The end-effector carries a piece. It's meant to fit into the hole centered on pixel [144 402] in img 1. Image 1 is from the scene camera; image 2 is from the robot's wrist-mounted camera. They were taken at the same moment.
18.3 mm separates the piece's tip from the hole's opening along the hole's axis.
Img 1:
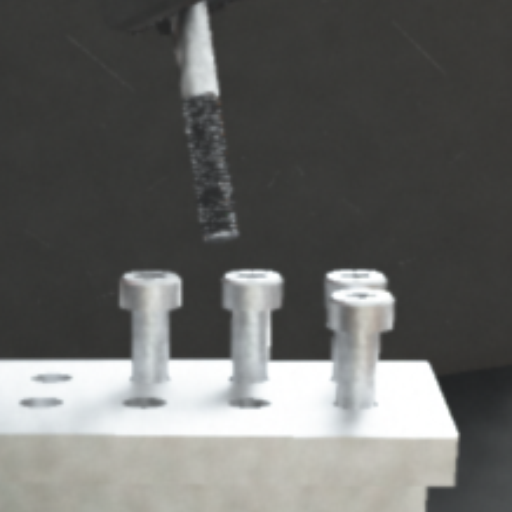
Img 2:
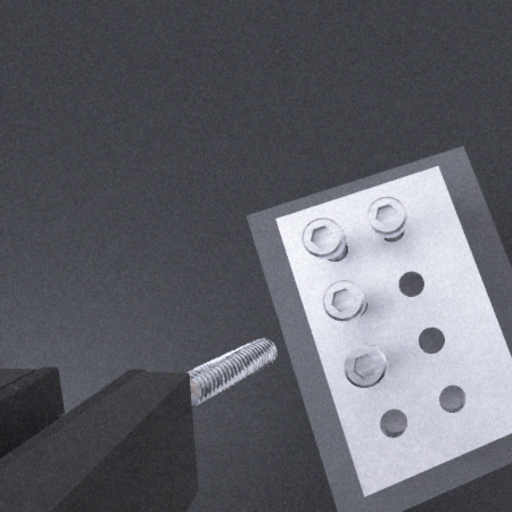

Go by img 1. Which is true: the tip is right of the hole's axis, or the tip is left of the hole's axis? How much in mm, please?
11.4 mm right

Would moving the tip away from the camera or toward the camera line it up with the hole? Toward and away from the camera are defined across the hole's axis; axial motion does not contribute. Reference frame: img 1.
toward

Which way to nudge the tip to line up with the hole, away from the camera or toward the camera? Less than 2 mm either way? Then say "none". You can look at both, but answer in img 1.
toward

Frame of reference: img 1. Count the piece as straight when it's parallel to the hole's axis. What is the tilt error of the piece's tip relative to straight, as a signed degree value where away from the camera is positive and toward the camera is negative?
-20°

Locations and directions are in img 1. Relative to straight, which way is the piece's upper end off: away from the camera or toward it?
Its upper end is off away from the camera.

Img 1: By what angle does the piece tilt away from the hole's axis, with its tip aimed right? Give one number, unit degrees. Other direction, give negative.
9

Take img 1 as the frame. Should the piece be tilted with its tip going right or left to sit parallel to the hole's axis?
left
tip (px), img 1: (220, 238)
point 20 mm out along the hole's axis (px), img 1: (144, 265)
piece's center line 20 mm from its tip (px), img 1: (202, 112)
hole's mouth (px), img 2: (431, 340)
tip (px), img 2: (264, 351)
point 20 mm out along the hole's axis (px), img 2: (431, 340)
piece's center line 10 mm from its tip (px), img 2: (233, 367)
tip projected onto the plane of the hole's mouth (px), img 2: (289, 349)
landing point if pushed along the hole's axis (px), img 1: (218, 353)

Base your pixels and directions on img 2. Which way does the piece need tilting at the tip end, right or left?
Left

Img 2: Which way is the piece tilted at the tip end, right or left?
Right

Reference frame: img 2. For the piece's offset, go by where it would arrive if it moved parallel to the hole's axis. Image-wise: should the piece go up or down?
Up

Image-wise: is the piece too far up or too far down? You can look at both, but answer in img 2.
Too far down
